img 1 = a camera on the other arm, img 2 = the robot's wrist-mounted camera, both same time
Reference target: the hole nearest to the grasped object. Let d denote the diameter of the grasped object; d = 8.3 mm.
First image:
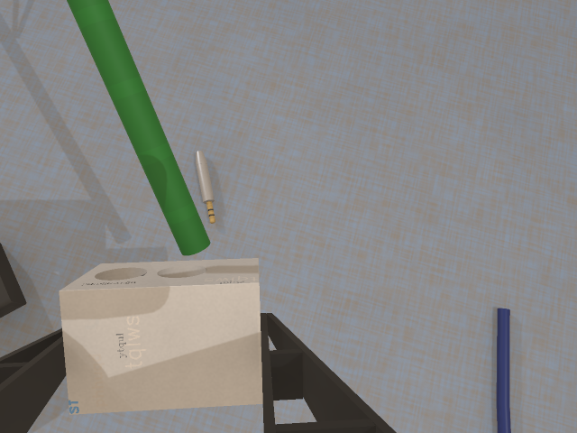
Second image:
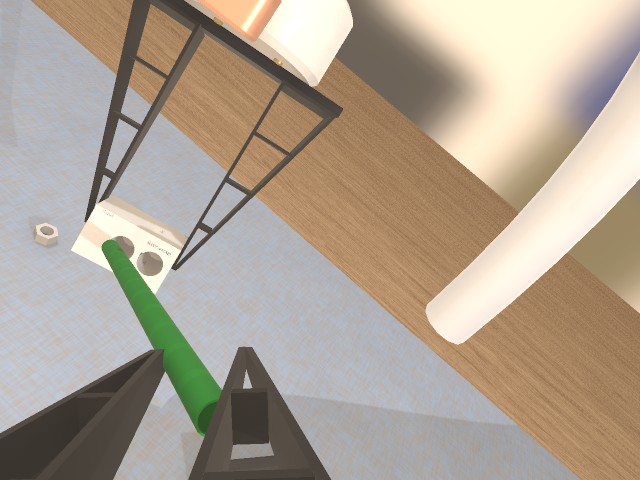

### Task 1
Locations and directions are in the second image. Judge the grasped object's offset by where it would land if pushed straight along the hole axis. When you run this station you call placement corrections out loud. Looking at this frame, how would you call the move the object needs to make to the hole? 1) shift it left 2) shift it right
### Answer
2
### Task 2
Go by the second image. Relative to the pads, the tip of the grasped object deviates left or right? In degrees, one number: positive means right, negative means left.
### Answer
-26
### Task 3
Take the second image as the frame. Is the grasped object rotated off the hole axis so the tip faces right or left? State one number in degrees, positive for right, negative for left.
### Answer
-22
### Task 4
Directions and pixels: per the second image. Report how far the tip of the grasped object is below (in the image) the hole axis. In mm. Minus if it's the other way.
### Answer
-2.2
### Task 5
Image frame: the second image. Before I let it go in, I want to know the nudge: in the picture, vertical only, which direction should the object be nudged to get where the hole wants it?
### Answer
Down
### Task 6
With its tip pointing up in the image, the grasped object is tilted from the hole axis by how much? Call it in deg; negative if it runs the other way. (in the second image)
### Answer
-1
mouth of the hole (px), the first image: (182,271)
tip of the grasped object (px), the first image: (196,247)
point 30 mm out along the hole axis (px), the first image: (176,160)
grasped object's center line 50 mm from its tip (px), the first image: (114,61)
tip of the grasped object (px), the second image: (110,247)
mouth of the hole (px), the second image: (120,248)
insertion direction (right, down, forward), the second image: [-0.13, -0.23, 0.97]
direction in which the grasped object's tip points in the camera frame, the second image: [-0.48, -0.18, 0.86]
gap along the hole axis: 6.4 mm
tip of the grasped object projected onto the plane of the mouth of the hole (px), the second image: (113,244)
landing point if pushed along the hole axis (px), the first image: (197,270)
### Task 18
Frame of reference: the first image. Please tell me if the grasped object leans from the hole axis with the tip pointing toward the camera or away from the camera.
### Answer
away
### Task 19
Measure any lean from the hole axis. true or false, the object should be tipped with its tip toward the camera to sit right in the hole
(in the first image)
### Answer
true
